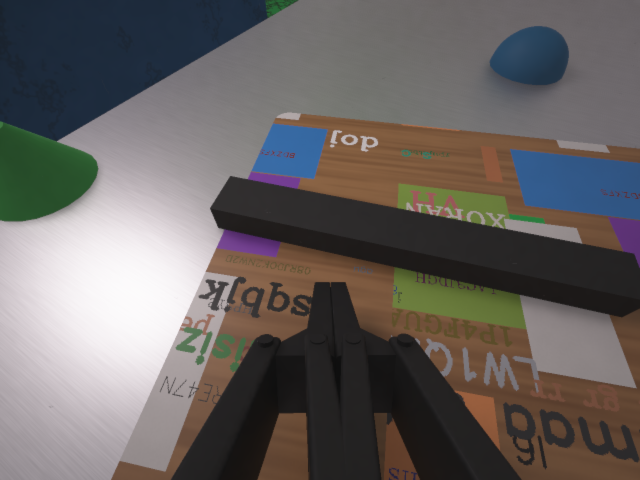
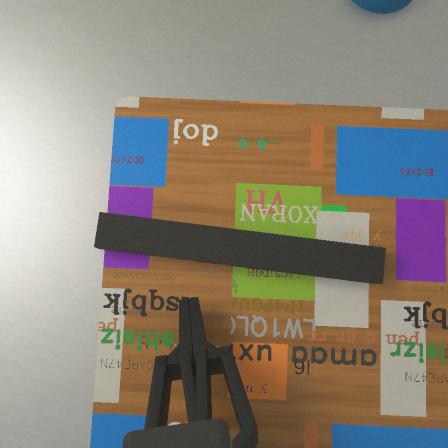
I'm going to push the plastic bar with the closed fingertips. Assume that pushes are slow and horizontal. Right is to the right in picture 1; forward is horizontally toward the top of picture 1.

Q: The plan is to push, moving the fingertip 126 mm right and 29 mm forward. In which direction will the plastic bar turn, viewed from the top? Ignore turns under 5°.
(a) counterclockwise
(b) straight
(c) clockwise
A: a
